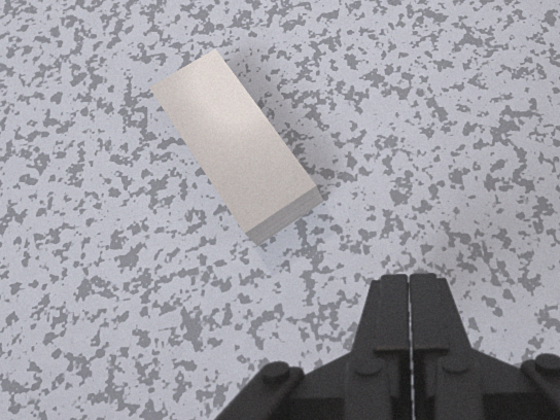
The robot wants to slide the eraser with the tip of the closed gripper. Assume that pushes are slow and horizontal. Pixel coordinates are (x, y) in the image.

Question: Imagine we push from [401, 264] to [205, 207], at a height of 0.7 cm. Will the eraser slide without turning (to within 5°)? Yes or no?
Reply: No
